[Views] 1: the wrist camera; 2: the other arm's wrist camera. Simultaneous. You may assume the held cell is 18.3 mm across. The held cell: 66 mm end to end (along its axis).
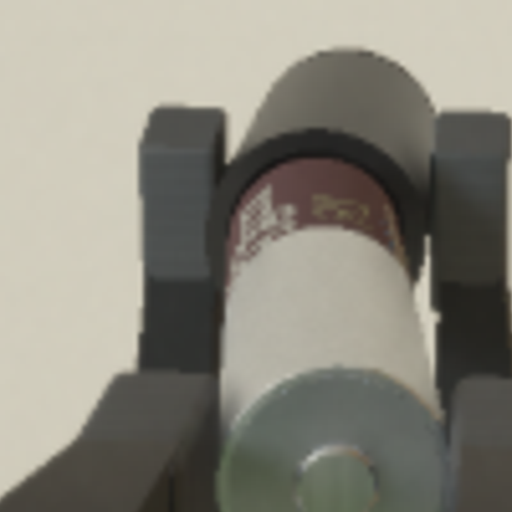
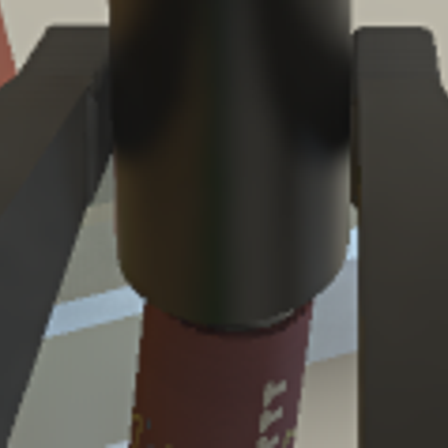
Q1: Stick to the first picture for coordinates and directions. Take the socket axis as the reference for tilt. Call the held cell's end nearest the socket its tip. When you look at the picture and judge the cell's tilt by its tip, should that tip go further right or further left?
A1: The tip should go further right.

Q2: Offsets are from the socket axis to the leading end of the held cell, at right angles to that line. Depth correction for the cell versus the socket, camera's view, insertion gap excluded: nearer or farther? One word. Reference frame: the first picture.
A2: farther

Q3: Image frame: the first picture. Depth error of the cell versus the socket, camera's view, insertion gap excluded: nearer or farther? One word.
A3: nearer
